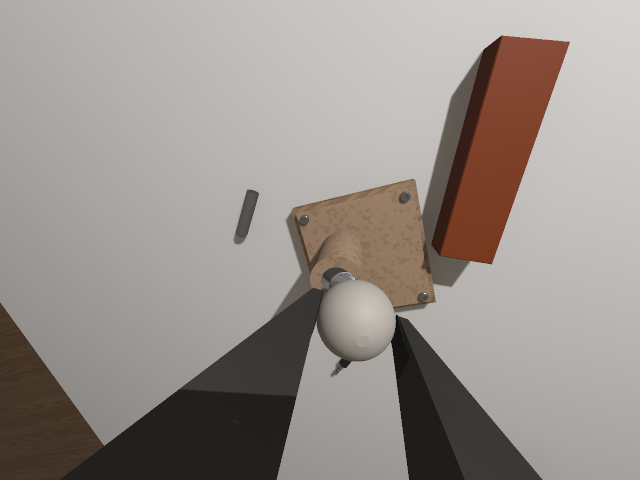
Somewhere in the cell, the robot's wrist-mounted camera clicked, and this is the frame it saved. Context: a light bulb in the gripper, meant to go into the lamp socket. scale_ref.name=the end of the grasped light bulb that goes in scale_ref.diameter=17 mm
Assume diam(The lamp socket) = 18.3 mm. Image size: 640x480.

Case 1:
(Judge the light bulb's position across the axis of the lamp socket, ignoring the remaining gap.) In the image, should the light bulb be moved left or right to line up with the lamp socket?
Left

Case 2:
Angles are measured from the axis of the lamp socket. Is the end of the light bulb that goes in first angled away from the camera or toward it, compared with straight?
away

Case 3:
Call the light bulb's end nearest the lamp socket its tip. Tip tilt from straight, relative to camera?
6.5° away from the camera.

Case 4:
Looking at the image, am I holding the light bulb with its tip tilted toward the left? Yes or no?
Yes

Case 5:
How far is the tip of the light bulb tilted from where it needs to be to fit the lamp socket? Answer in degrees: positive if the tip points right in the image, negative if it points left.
-10.0°

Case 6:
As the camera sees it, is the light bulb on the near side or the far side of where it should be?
the near side

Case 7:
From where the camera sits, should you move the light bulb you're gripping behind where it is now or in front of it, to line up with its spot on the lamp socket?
Behind

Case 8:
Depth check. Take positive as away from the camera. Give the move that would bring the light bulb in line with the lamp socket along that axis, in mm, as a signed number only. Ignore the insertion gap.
+3.8
